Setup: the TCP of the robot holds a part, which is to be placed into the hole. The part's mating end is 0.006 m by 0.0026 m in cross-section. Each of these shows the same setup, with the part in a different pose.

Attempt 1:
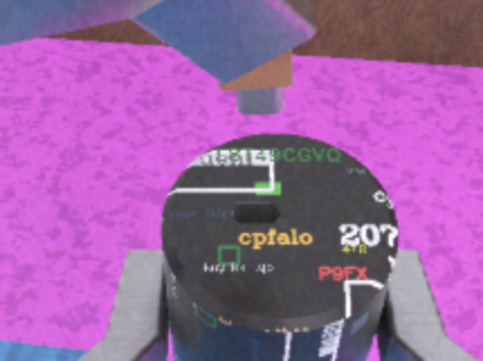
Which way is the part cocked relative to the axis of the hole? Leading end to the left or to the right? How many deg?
right, 7°
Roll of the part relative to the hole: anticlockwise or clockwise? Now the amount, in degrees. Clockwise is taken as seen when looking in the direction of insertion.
clockwise, 1°
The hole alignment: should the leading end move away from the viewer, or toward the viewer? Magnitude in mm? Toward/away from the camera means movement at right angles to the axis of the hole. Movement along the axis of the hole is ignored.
toward, 1.8 mm
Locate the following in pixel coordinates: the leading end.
(260, 107)

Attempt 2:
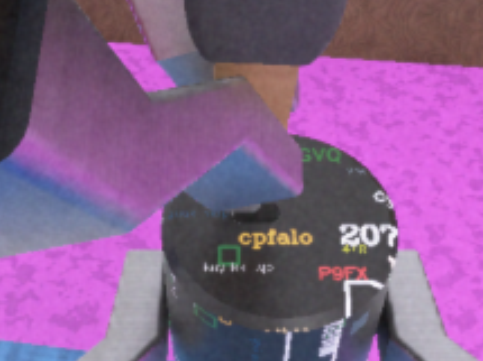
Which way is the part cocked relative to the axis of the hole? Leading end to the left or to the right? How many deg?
left, 3°
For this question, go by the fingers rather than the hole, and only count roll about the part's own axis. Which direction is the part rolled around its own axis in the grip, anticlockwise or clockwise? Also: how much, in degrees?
0°
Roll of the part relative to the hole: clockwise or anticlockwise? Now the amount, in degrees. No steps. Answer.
clockwise, 1°
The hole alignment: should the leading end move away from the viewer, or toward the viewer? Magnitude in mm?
0.0 mm
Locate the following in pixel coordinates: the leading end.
(238, 203)

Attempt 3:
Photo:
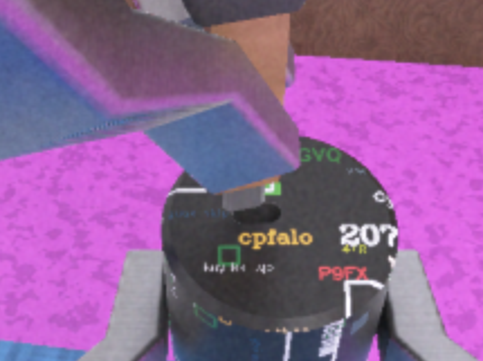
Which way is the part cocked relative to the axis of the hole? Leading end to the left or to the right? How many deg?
0°
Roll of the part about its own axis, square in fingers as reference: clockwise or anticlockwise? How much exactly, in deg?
anticlockwise, 14°
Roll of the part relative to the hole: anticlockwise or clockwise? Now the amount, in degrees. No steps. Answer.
anticlockwise, 14°
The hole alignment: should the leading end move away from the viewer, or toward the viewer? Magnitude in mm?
away, 0.2 mm
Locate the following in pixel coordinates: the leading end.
(242, 201)

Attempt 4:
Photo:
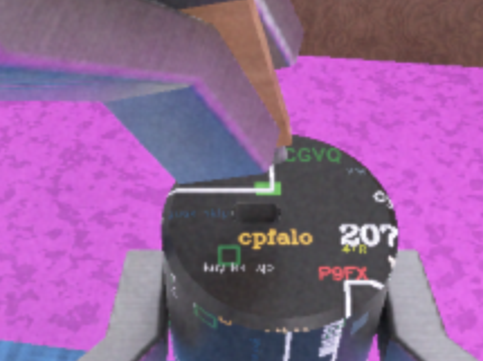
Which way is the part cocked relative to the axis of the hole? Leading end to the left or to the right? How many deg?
right, 12°
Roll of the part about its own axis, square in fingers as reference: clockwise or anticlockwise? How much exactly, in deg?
anticlockwise, 13°
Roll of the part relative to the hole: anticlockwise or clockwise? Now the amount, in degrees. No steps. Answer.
anticlockwise, 1°
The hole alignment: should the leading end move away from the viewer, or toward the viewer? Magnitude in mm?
toward, 3.6 mm
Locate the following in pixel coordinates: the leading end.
(265, 157)

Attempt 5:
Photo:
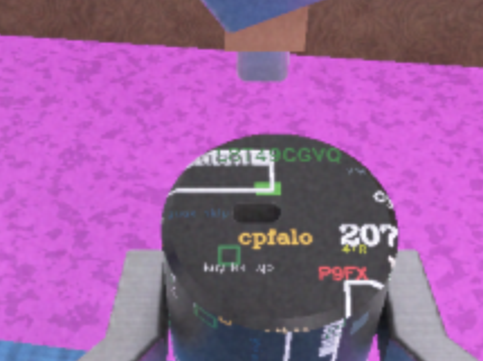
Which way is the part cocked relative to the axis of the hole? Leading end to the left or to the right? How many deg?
0°
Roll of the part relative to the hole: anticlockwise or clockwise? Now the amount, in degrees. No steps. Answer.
0°
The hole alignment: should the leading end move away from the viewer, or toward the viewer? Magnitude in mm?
0.0 mm
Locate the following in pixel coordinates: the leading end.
(262, 74)

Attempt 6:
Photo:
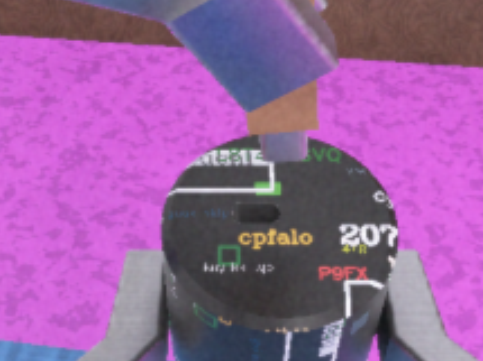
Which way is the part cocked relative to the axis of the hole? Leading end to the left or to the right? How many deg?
right, 6°
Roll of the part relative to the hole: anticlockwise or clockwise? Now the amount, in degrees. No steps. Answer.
anticlockwise, 1°
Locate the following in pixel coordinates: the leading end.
(284, 155)

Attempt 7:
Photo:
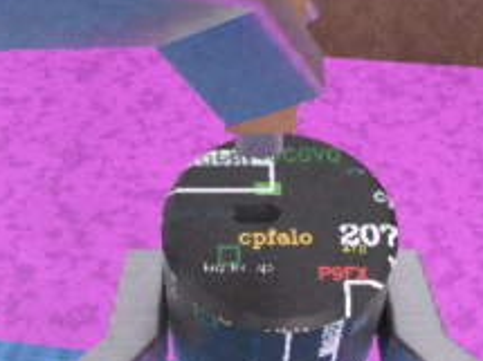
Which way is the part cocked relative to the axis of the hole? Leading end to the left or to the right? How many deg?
0°
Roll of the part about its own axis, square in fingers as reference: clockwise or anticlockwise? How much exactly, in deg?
0°
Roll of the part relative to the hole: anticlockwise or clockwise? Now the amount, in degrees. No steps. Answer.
0°
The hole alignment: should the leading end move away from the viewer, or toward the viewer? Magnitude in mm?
away, 0.1 mm
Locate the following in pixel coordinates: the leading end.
(258, 149)

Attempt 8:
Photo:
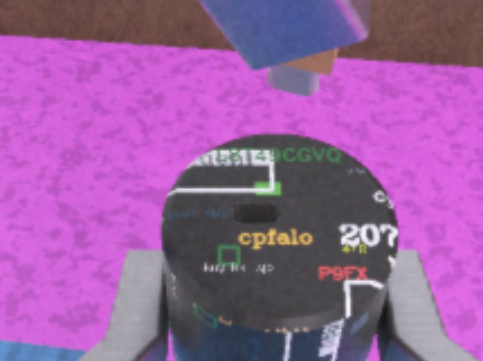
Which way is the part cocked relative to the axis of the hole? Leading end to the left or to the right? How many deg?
left, 1°
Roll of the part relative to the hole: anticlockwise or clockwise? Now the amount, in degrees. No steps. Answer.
clockwise, 16°
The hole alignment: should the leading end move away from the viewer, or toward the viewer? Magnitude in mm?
away, 0.9 mm
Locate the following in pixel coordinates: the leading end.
(292, 84)
